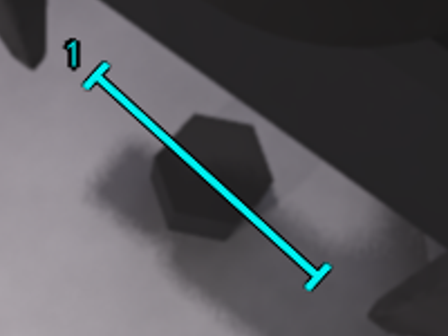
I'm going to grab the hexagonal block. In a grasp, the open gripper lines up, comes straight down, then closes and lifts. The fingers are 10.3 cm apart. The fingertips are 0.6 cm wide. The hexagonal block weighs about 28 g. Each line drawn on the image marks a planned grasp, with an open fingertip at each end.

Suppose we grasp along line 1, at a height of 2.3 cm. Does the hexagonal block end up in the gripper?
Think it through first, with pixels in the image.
Open fingertips: [96, 75] and [318, 276]
Way in: clear.
The fingers overlap it by 0.5 cm from their tips.
Width at the pads: 3.5 cm
Once gripped, the pads press on it head-on.
Weight: about 28 g
Center of mass: [209, 178], 0.2 cm horizontally from the middle of where it's gripped
The pads can hold that.
Answer: Yes.
